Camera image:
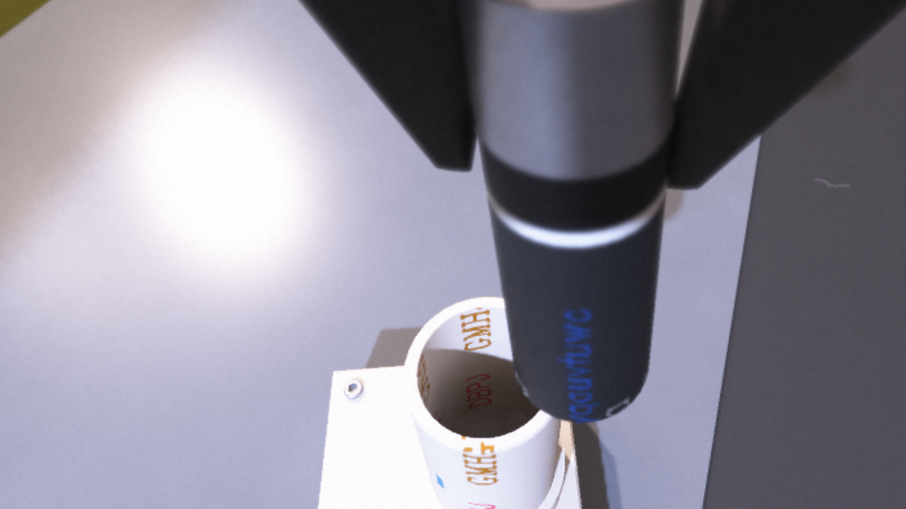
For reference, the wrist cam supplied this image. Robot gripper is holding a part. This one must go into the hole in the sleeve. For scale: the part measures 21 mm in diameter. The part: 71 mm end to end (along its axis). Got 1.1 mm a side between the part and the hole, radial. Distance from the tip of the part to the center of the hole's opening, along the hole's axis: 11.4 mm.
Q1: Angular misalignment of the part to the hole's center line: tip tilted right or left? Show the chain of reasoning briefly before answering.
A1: Tip at [580, 358]
50 mm back along its center line: [574, 114]
If it were straight, that would be at [612, 143]
The difference has a component of 37.5 px left
At about 9.52 px/mm, that's 37.5 / 9.52 = 3.9 mm
Its rear end leans asin(3.9 / 50) = 4° that way, so its tip points right
Answer: right
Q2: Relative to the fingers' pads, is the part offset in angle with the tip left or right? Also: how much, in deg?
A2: 5° right
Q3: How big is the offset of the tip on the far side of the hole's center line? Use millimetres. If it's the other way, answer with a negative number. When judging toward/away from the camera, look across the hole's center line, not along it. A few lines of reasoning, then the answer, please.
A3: Tip at [580, 358], hole at [485, 368]
Gap along the axis ≈ 11.4 mm
Pushed straight in, it lands at [576, 388]
Its miss has a component of 17.3 px towards the camera
Scale that way ≈ 5.76 px/mm
Offset = 17.3 / 5.76 = 3.0 mm
Answer: -3.0
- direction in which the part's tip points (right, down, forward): [0.05, 0.73, 0.68]
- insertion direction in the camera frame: [-0.03, 0.67, 0.74]
